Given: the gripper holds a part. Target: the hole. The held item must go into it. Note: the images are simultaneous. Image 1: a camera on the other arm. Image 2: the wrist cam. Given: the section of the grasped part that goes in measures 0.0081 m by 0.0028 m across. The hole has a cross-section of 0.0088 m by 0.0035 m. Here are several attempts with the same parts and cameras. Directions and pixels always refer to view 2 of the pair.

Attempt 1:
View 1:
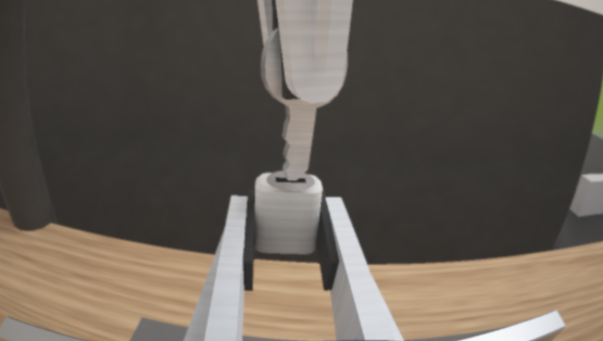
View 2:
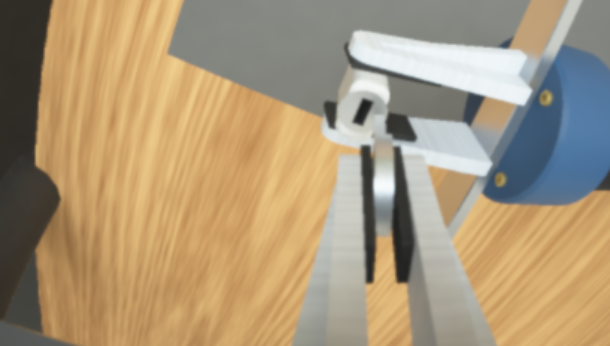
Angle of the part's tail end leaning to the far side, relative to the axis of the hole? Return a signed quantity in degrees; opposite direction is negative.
-4.6
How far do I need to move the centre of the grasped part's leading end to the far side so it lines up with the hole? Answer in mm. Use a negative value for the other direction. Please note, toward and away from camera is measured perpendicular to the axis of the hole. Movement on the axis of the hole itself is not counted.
-2
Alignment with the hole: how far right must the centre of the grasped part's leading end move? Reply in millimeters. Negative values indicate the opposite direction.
-4
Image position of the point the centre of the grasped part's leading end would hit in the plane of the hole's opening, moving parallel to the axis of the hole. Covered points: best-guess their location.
(378, 118)
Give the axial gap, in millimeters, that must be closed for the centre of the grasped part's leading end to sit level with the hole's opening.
3 mm

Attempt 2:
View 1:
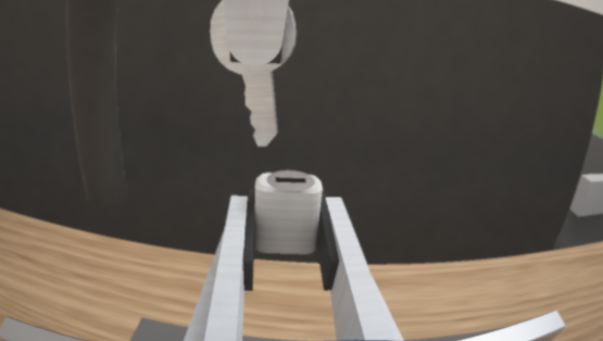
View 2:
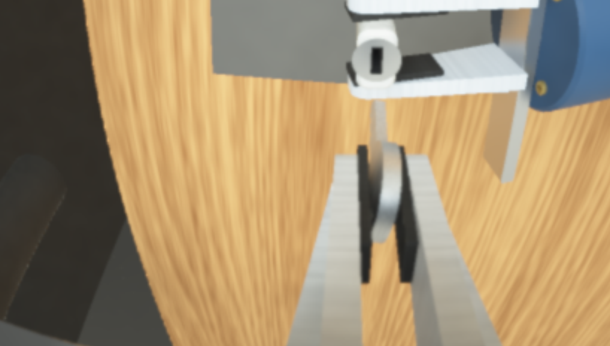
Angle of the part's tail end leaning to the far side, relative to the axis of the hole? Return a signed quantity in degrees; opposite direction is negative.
7.1
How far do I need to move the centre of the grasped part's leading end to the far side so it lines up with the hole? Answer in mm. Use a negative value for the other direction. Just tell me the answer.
-8
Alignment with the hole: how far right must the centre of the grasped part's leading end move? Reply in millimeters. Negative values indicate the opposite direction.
1
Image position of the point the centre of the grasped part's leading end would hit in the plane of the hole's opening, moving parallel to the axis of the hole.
(374, 85)
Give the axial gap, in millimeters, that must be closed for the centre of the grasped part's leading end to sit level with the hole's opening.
11 mm

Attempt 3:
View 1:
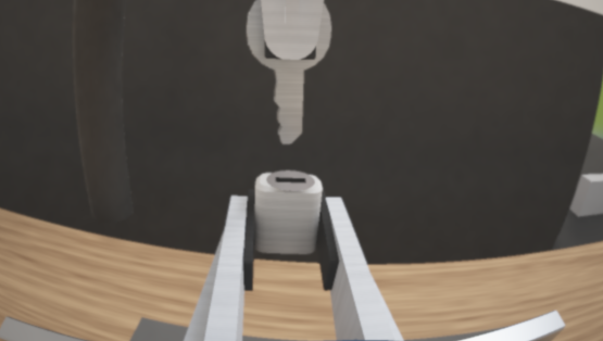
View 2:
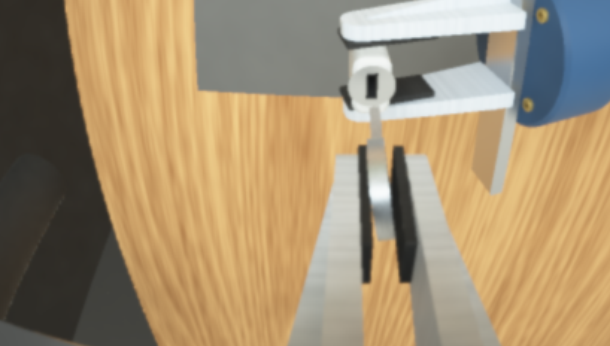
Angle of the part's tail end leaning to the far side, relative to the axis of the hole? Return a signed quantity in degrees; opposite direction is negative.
0.7
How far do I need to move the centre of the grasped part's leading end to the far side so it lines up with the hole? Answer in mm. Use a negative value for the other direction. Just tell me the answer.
-2
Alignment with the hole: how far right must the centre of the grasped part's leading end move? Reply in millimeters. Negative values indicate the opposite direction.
0
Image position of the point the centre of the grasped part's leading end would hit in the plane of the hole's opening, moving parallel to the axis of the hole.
(371, 92)
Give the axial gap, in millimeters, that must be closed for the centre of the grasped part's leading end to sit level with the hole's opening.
11 mm

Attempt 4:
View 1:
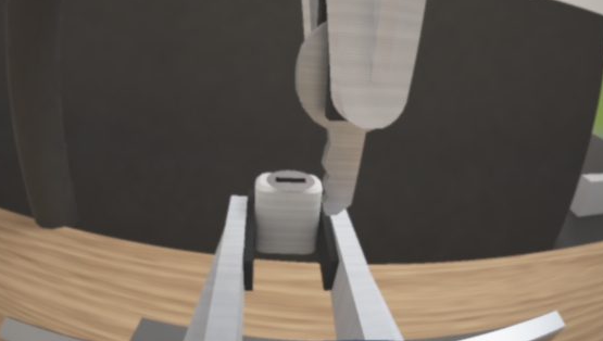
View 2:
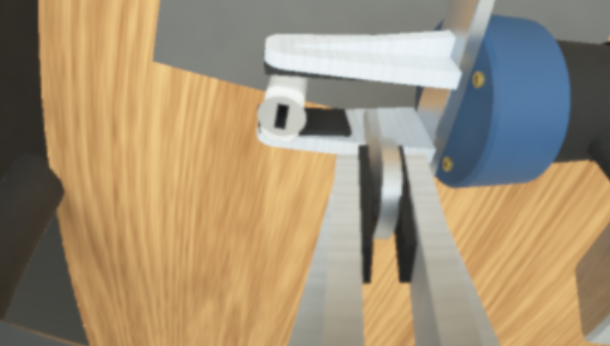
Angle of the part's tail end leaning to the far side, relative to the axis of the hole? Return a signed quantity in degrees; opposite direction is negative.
-2.9
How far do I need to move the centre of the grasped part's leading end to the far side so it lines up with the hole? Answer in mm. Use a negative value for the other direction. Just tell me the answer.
5
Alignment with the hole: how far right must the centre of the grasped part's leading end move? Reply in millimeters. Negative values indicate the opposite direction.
-24
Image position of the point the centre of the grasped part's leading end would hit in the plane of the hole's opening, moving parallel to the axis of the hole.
(368, 110)
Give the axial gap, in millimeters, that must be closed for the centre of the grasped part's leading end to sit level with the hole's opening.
3 mm

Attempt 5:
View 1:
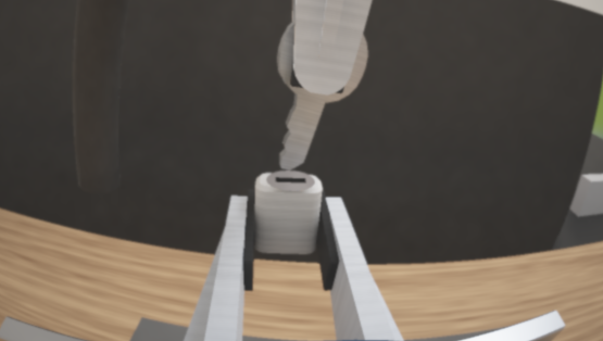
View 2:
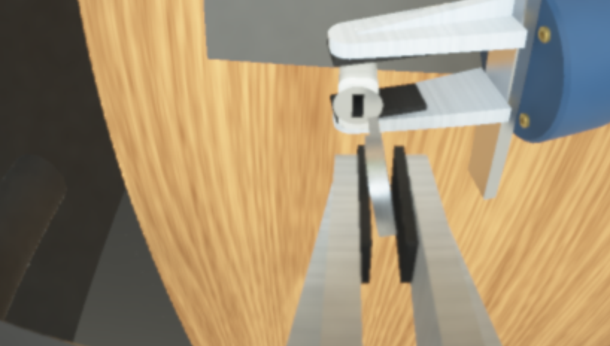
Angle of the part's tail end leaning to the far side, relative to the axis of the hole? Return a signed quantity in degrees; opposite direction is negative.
-15.2
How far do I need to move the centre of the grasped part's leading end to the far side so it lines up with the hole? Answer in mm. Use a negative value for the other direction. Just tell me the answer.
-2
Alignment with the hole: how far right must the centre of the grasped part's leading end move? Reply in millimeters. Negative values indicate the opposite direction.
-4
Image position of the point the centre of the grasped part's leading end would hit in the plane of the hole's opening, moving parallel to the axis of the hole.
(373, 111)
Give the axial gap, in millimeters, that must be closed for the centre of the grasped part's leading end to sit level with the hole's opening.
6 mm
